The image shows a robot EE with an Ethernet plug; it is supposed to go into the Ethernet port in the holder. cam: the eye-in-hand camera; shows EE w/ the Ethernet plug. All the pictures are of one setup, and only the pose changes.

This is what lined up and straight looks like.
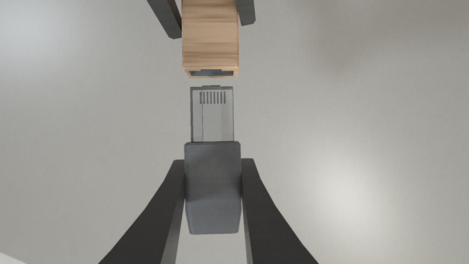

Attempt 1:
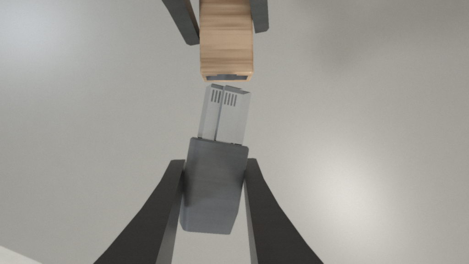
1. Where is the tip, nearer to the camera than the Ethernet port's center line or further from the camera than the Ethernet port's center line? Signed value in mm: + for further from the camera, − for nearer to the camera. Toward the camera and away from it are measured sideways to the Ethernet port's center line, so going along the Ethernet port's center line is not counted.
-4.2
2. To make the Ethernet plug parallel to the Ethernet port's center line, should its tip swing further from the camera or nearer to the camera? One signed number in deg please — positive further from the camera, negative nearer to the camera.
-2
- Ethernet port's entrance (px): (226, 78)
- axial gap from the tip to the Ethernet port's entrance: 3.9 mm

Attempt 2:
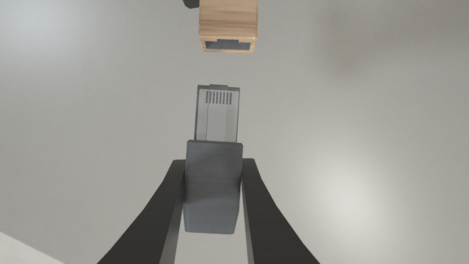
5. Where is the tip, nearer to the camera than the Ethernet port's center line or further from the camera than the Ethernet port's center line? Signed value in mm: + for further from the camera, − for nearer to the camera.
+3.6
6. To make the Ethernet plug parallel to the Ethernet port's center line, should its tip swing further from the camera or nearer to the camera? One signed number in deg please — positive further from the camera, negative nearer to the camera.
-2
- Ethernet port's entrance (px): (227, 45)
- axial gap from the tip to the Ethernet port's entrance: 11.0 mm

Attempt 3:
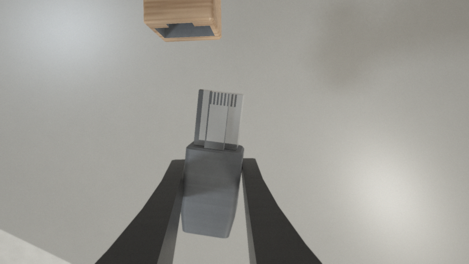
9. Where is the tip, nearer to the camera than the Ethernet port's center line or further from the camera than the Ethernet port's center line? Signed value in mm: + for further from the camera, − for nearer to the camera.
+12.0
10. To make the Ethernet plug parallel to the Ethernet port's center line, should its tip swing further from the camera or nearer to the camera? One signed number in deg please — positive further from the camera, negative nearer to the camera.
+9
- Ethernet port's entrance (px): (185, 32)
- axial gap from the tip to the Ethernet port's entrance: 12.0 mm

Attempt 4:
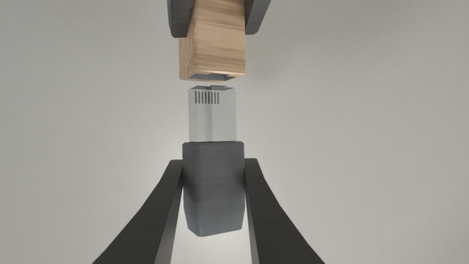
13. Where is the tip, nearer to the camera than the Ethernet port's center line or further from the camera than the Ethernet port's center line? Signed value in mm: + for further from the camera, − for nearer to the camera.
+0.1
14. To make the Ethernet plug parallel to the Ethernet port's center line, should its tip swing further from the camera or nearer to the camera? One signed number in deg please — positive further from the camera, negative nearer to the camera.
0
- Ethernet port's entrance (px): (211, 77)
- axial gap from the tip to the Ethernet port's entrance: 3.0 mm

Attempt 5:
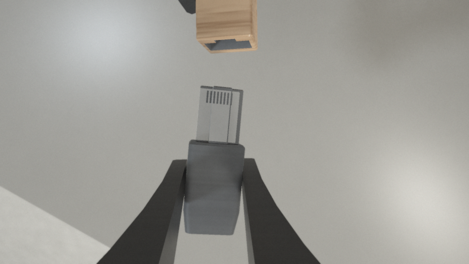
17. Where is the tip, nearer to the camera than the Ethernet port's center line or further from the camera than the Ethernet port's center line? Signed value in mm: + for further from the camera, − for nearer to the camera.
+0.6
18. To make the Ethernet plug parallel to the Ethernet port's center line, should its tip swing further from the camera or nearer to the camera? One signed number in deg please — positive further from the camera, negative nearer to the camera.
+2
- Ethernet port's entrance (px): (228, 45)
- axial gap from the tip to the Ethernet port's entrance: 11.8 mm
